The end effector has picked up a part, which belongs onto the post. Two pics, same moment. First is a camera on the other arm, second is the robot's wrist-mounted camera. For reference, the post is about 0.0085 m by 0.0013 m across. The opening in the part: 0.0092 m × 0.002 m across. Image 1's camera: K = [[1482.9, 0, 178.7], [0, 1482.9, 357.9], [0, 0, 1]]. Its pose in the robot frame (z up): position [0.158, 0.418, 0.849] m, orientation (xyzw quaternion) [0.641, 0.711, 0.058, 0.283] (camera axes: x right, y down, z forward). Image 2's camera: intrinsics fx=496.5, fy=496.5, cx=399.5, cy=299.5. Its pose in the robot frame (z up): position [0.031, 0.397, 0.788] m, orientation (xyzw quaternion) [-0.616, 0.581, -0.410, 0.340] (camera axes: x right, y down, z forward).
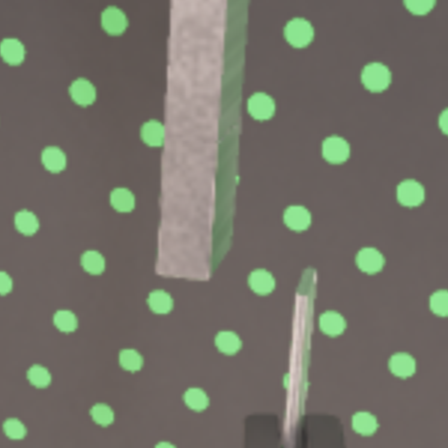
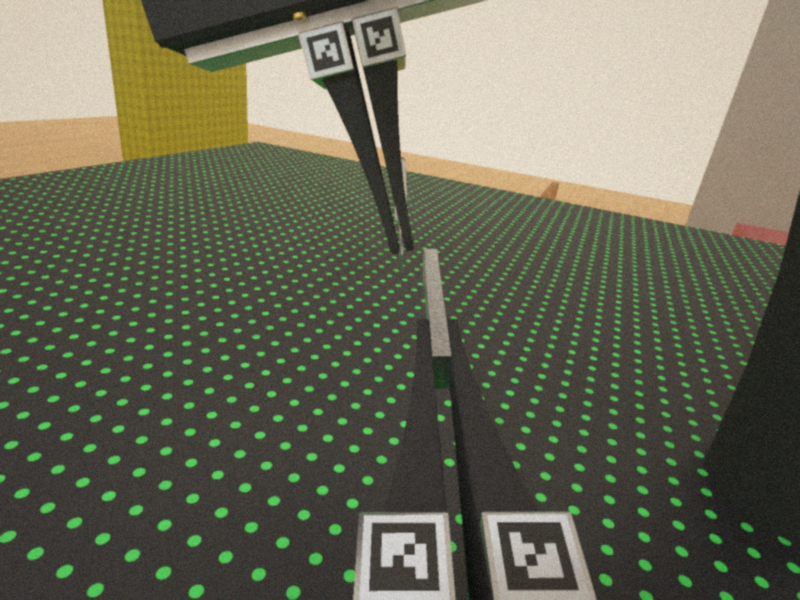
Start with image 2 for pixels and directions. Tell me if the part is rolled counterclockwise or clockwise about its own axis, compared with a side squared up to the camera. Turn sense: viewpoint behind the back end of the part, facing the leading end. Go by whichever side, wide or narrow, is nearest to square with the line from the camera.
clockwise
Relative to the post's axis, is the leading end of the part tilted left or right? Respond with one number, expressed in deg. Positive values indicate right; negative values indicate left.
0
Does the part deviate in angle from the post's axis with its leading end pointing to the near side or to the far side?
near side
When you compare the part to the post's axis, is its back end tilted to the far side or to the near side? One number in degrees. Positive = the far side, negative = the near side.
2
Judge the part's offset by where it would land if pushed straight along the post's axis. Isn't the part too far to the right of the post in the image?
Yes
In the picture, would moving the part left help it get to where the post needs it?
Yes
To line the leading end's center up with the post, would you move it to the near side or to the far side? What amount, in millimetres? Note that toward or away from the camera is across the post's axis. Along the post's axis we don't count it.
far side, 0.4 mm
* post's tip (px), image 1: (306, 281)
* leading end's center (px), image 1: (194, 260)
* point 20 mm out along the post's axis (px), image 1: (323, 92)
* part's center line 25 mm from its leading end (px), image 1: (210, 19)
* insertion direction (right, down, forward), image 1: [-0.05, 0.91, 0.40]
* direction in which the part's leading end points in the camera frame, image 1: [-0.06, 0.93, 0.37]
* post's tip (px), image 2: (401, 263)
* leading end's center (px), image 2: (429, 262)
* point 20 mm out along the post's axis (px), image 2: (401, 287)
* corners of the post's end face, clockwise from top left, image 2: (399, 254), (402, 254), (403, 272), (399, 272)
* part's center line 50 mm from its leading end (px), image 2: (437, 334)
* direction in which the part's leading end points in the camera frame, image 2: [0.00, -0.54, 0.84]
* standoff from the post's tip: 1.3 mm
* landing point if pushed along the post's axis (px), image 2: (429, 260)
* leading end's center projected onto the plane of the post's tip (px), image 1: (194, 271)
